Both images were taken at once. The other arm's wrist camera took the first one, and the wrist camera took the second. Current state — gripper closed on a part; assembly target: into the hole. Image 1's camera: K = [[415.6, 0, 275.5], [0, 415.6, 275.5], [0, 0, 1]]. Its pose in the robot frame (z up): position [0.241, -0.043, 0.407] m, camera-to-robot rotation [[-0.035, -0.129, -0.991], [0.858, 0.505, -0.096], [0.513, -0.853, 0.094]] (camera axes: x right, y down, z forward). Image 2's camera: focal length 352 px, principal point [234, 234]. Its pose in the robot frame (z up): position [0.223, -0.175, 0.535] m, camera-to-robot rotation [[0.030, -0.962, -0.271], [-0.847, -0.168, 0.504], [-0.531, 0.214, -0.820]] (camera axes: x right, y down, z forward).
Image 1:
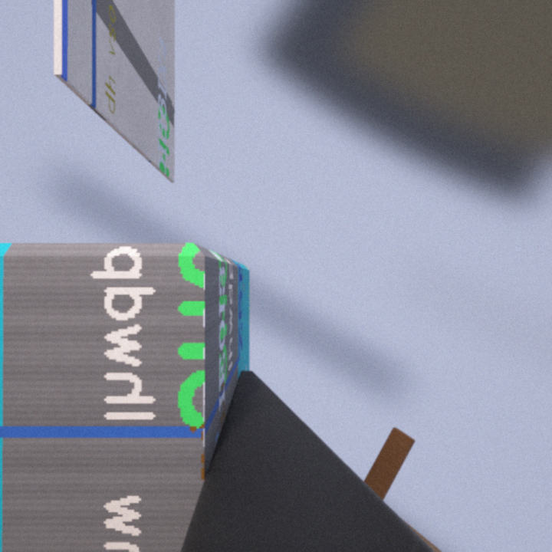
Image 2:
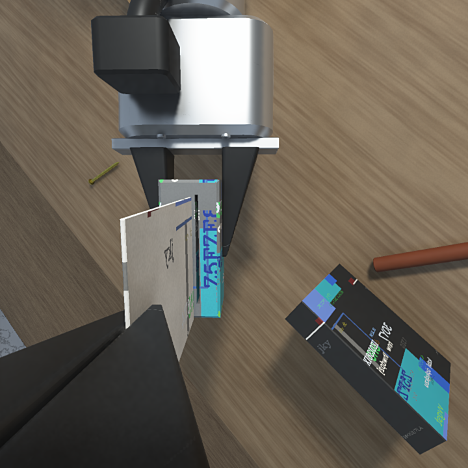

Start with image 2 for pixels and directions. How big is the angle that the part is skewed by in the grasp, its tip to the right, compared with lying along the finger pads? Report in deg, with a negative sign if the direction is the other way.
0
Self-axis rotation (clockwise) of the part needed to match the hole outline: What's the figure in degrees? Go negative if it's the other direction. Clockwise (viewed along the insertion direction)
0
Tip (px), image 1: [135, 148]
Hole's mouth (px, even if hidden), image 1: [135, 258]
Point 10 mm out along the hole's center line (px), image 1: [135, 203]
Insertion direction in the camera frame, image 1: [0.00, 1.00, -0.01]
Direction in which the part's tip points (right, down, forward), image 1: [0.00, 1.00, -0.01]
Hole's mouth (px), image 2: [197, 250]
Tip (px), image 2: [191, 259]
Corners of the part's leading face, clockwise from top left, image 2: [189, 200], [191, 200], [193, 315], [191, 315]
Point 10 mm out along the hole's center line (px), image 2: [194, 254]
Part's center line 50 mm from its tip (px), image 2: [167, 297]
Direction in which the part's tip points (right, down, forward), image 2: [0.02, -0.15, 0.99]
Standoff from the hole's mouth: 20.0 mm
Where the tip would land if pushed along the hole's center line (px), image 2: [197, 250]
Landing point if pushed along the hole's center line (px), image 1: [135, 258]
